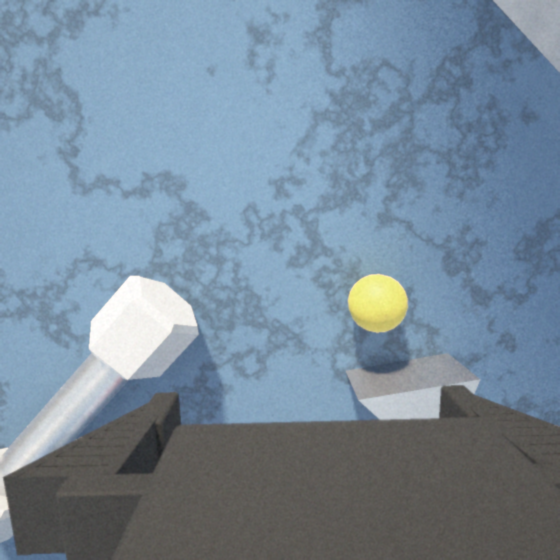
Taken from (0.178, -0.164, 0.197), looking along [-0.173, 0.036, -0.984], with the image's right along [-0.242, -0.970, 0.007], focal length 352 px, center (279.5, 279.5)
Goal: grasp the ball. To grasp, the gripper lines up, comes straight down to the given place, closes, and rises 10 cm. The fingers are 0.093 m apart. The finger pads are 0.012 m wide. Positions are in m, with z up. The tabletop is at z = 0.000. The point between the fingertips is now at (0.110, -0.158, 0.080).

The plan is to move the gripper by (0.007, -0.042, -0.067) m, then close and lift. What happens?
It's held firmly, and lifts cleanly.

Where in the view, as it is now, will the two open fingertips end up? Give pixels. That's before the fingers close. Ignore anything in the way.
(286, 315) and (458, 310)
